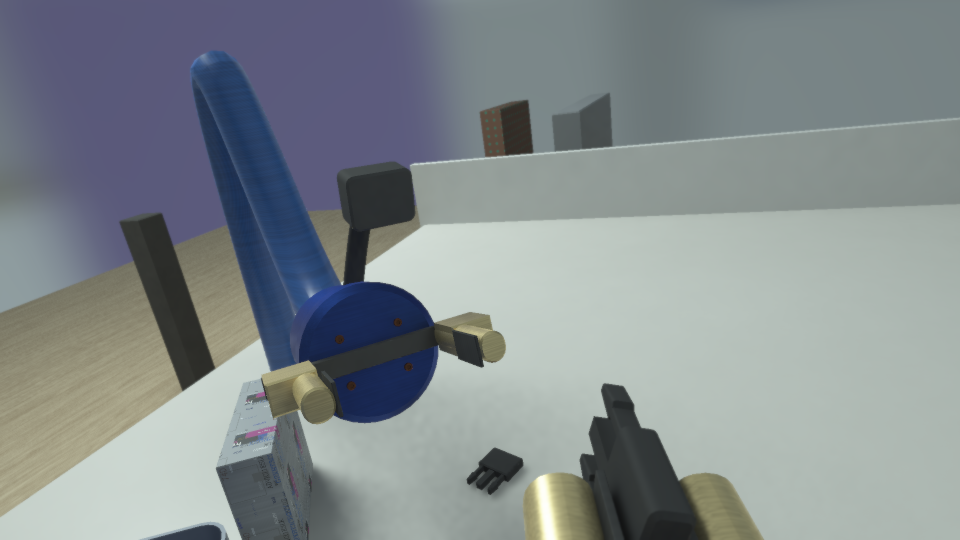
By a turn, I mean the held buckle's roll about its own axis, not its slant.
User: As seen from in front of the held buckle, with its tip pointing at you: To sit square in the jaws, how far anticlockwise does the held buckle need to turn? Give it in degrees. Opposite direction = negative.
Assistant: -10
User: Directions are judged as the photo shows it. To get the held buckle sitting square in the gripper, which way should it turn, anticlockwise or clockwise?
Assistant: Anticlockwise
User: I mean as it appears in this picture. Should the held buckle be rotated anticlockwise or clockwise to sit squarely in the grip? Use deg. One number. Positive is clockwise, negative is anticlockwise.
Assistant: -10
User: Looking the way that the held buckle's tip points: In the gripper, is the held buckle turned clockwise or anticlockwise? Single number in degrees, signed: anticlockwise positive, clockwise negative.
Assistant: -10
